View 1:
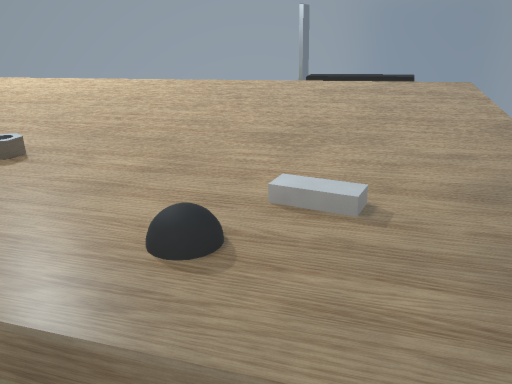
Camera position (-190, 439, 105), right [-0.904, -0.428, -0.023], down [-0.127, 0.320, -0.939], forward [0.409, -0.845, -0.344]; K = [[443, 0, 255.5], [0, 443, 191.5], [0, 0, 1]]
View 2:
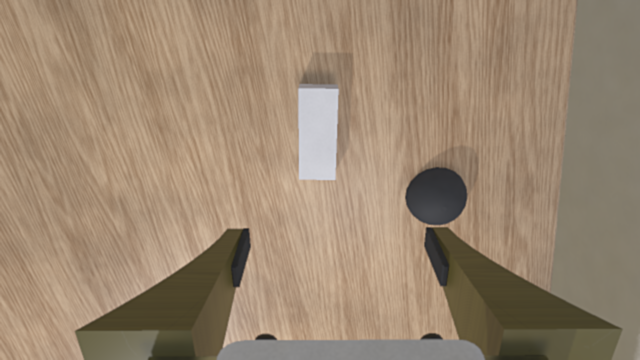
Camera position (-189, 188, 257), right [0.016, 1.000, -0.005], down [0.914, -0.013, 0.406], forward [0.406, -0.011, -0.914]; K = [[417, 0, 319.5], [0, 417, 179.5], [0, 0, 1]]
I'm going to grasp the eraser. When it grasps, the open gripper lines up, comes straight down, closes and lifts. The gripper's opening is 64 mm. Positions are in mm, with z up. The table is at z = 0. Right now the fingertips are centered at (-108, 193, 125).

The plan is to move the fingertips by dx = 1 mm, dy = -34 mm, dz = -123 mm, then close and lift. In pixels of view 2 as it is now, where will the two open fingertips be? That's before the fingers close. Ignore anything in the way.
(228, 136) and (328, 135)

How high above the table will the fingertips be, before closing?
2 mm

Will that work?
No.
